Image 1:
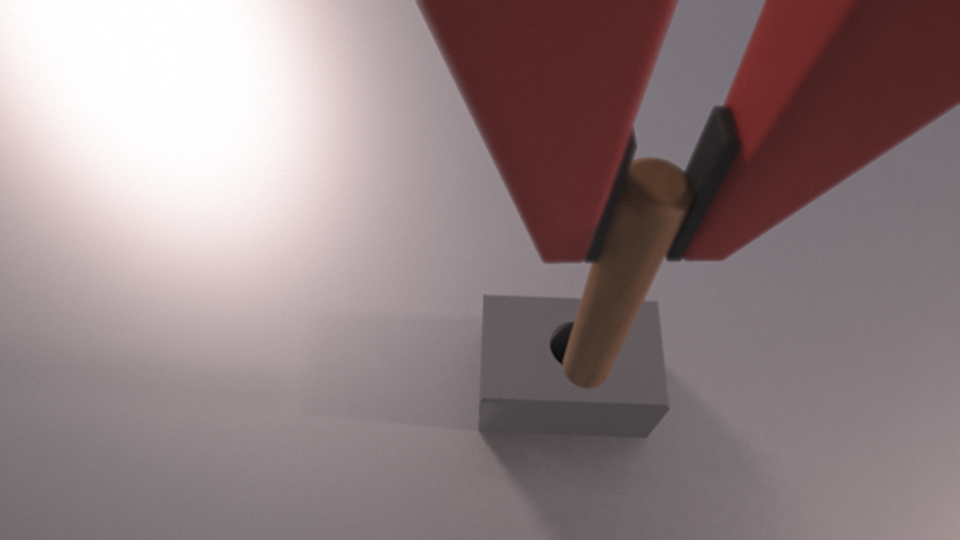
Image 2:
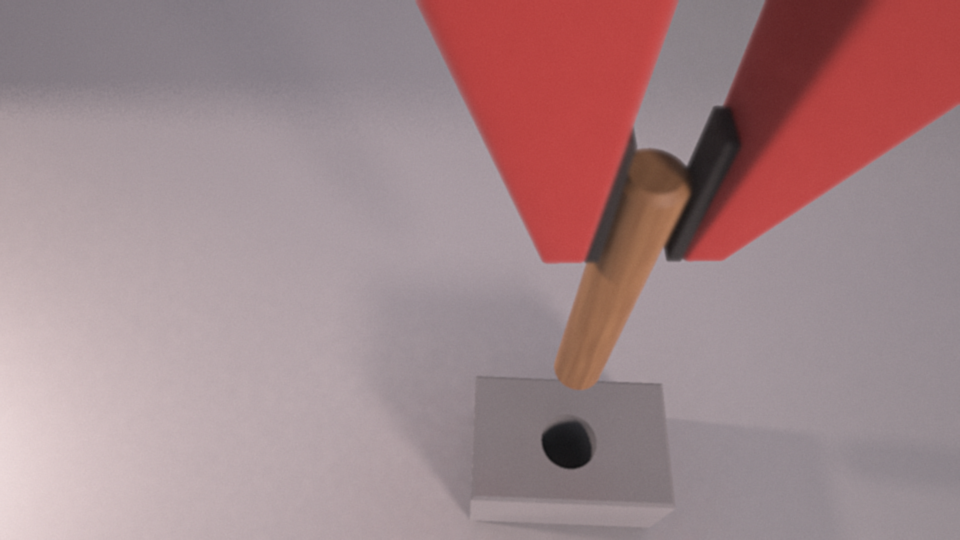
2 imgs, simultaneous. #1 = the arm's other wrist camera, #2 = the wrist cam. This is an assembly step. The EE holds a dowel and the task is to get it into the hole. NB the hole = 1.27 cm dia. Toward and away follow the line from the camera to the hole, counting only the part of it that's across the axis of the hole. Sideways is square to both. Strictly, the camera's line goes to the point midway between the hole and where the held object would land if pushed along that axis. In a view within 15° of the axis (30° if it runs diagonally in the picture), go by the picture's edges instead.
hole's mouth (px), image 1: (575, 345)
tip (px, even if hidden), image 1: (585, 368)
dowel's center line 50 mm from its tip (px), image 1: (629, 251)
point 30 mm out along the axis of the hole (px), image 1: (594, 287)
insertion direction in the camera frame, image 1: [-0.01, 0.50, 0.87]
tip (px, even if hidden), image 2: (576, 370)
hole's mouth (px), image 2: (568, 441)
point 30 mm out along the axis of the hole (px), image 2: (590, 396)
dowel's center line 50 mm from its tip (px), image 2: (626, 245)
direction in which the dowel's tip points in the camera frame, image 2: [-0.03, 0.51, 0.86]
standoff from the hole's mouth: 14 mm
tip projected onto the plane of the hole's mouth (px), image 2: (567, 392)
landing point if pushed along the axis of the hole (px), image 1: (576, 390)

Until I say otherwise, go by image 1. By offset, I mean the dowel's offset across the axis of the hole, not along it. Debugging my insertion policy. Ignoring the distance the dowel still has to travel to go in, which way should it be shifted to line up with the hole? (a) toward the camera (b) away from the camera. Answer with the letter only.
b

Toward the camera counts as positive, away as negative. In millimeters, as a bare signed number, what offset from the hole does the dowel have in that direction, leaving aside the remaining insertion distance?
11

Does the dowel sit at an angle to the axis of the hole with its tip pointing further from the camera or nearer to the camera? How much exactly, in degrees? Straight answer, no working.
further, 1°

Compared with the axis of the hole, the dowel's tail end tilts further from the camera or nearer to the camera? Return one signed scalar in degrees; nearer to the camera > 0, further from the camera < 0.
1

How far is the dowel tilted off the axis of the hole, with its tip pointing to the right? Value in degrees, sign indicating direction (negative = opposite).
0
